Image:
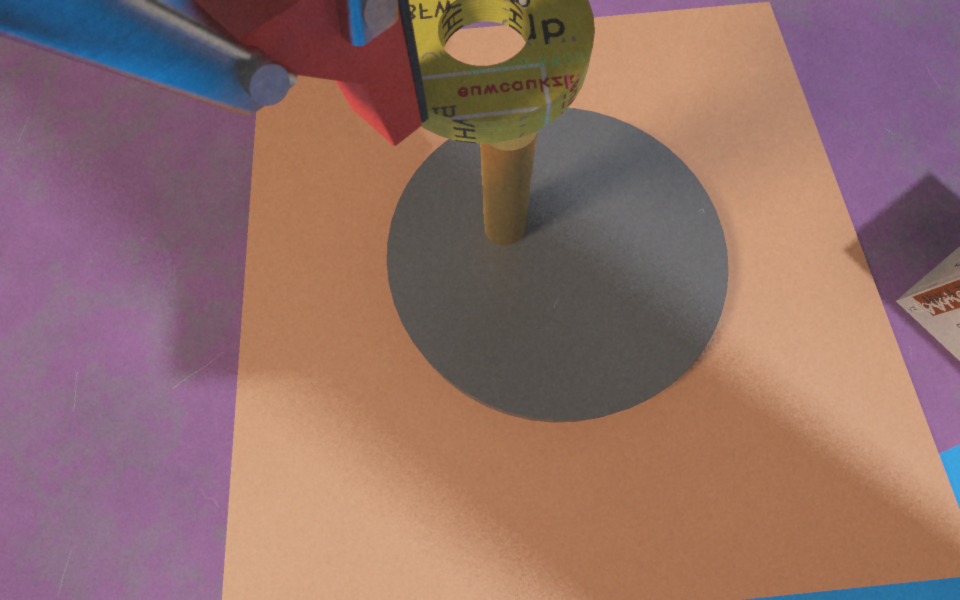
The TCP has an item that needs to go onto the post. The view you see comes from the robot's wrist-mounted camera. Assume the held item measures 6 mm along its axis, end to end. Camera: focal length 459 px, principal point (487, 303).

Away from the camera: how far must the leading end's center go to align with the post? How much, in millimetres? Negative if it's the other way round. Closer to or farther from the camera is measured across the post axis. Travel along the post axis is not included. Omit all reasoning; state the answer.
8

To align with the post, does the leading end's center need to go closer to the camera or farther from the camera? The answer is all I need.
Farther

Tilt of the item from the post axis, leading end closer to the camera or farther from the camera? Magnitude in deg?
2 deg farther

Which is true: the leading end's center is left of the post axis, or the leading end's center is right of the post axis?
Left

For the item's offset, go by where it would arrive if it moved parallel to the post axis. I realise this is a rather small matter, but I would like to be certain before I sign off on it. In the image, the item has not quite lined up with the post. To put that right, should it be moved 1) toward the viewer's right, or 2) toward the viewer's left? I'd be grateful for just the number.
1
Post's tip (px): (508, 125)
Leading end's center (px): (485, 55)
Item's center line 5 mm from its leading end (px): (484, 33)
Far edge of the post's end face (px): (508, 101)
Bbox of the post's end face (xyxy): [479, 101, 538, 150]
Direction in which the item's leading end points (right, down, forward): [0.04, 0.27, 0.96]
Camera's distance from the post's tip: 12.5 cm
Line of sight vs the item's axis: 44 deg
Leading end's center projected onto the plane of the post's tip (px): (487, 150)
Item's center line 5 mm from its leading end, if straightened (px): (484, 33)
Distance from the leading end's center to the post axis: 9 mm
